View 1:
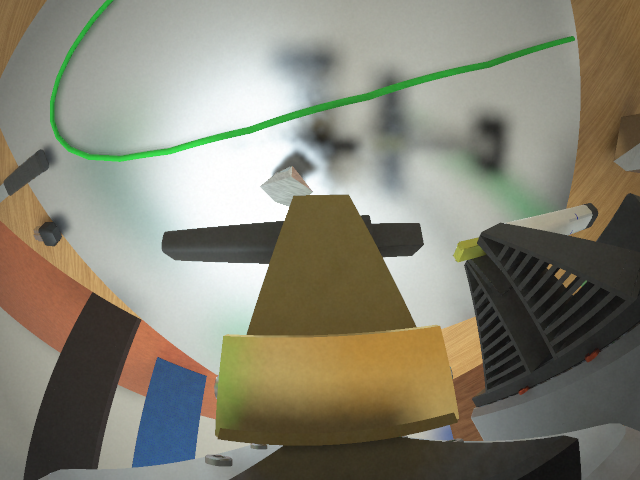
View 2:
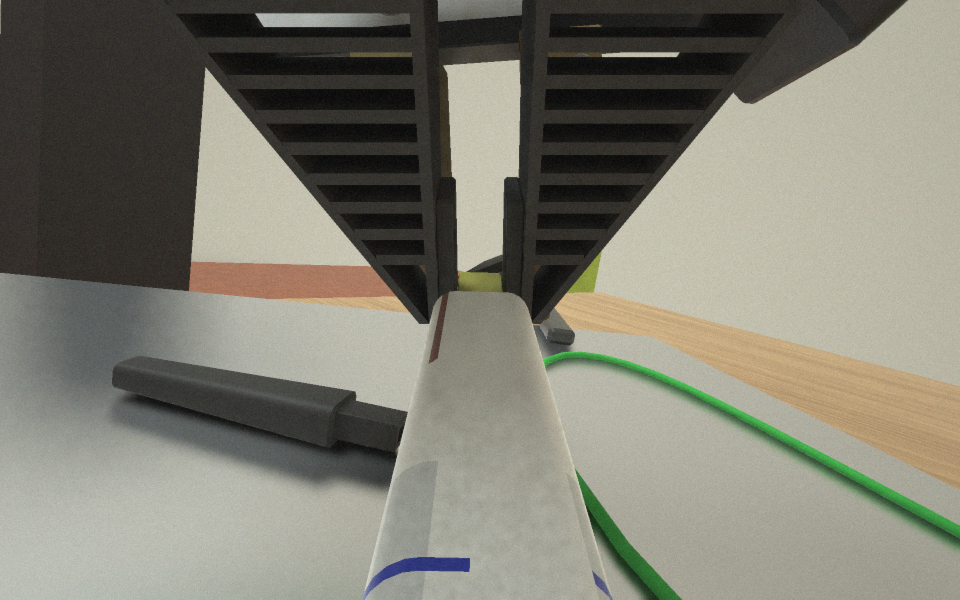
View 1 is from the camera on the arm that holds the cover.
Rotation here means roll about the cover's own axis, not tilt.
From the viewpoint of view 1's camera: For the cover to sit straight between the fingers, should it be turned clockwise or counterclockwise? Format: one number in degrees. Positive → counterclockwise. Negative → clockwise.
18.3
